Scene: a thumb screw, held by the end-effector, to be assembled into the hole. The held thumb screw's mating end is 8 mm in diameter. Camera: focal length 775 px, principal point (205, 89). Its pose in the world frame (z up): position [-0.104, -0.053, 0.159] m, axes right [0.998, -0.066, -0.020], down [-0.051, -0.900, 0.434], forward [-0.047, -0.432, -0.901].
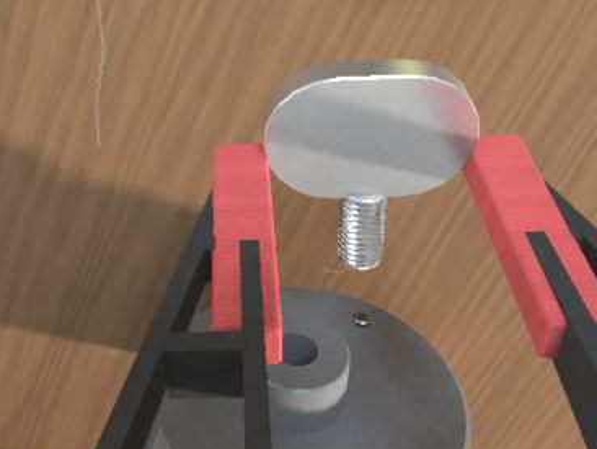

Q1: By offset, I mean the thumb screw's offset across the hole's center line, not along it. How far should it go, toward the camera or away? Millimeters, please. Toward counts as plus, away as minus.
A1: -0.9 mm
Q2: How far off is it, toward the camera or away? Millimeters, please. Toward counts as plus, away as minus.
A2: +0.9 mm
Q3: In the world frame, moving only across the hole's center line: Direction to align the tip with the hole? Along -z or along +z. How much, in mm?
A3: -z, 2.7 mm
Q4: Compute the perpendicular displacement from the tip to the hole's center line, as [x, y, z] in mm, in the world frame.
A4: [-9.6, 0.8, -2.7]
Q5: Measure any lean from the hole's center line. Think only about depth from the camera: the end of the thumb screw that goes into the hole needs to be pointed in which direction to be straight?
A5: Toward the camera
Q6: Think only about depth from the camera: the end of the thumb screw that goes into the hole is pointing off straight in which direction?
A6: Away from the camera
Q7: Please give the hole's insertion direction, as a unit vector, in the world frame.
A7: [-0.08, -1.00, 0.00]
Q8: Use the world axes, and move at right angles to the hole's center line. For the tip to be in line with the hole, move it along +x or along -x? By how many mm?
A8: -x, 9.6 mm
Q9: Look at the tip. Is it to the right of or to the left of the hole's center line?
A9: Right
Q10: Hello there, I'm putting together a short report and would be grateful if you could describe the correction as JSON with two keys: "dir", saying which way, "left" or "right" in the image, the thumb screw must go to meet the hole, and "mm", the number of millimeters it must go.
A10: {"dir": "left", "mm": 9.9}
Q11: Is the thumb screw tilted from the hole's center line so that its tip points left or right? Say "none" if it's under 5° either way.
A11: none
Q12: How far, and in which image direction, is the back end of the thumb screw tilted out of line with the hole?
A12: 2.4° to the left
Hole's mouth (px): (296, 349)
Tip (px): (359, 255)
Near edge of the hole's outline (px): (293, 365)
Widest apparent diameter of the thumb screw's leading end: 43 px
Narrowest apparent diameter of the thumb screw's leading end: 30 px
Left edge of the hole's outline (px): (273, 345)
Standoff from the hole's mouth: 25.4 mm
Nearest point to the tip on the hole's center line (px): (304, 244)
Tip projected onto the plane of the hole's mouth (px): (346, 360)
